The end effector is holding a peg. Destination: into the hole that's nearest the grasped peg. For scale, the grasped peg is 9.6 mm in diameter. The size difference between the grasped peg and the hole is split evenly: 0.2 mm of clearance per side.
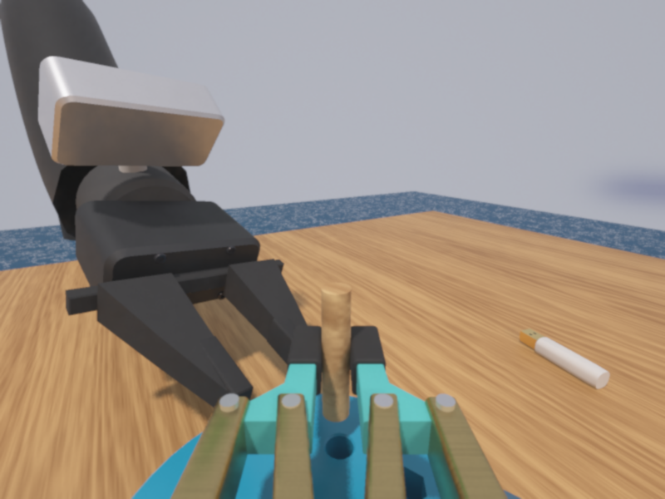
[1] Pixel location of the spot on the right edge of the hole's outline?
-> [353, 446]
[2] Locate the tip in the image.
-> [335, 411]
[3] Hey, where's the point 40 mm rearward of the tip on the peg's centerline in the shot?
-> [336, 310]
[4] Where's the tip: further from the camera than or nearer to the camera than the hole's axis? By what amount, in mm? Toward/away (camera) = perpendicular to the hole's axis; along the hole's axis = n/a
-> Further, 5 mm
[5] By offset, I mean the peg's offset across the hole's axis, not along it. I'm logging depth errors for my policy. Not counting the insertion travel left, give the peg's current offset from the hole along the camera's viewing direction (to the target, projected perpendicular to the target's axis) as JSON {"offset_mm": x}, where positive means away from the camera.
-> {"offset_mm": 5}
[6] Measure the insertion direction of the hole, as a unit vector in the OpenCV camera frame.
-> [0.00, 0.96, 0.29]
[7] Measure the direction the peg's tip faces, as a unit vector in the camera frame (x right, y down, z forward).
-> [0.00, 0.96, 0.29]
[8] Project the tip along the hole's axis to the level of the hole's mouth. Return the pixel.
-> [335, 434]
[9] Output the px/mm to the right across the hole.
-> 2.8
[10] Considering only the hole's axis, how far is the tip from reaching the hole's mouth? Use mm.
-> 10 mm
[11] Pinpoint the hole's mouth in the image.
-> [339, 445]
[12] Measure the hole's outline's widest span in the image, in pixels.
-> 28 px
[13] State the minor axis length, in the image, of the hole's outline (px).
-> 23 px
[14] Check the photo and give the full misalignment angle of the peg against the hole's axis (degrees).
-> 0.0°
